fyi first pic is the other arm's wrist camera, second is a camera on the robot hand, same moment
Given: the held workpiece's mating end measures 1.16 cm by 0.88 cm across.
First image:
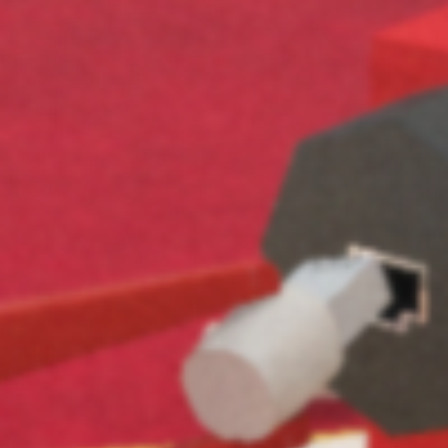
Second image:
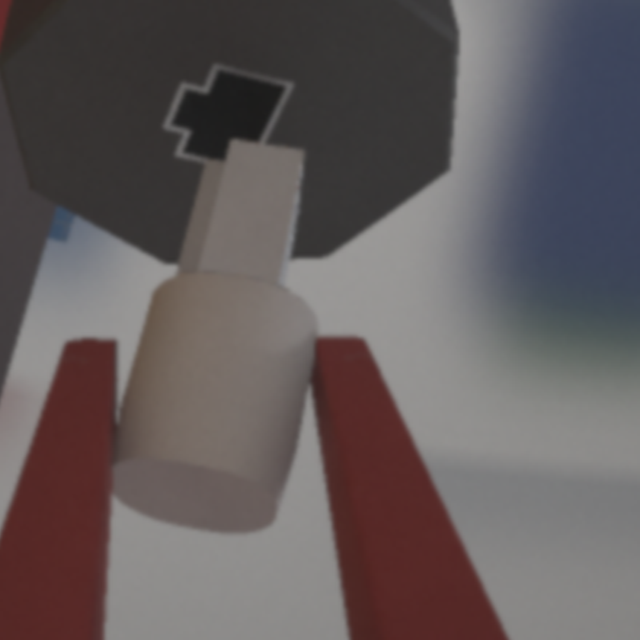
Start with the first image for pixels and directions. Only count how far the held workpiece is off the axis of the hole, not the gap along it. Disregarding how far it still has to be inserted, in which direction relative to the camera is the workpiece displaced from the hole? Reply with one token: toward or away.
toward
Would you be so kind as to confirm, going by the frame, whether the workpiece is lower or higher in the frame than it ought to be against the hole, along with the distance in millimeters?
Higher, 3 mm
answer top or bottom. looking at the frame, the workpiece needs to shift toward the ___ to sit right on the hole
bottom
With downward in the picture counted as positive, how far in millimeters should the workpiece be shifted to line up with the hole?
+3 mm
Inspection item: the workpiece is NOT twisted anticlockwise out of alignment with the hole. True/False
False
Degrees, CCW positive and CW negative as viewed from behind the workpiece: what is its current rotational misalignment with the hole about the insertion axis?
16.5°
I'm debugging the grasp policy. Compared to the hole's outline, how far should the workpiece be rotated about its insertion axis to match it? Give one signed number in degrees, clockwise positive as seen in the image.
16.5°
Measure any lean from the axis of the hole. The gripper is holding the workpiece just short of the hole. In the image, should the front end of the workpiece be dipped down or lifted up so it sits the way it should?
down
